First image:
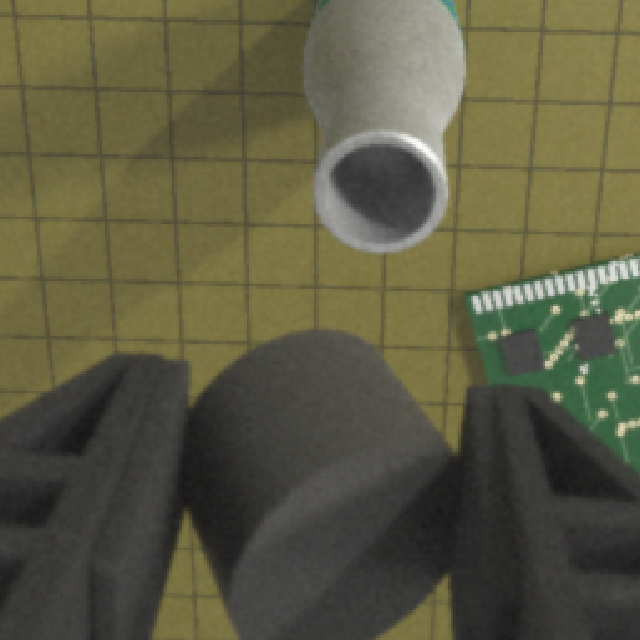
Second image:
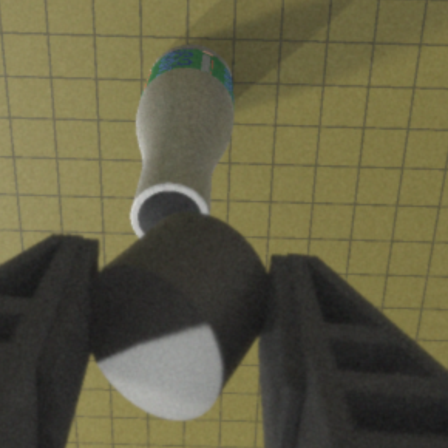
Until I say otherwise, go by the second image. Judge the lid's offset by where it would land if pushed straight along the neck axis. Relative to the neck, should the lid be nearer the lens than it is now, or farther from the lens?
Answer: Farther
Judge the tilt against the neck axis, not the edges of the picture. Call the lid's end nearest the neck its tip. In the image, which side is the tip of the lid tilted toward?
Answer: Right
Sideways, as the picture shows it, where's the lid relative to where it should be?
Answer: Too far right
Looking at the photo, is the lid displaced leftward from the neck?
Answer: No
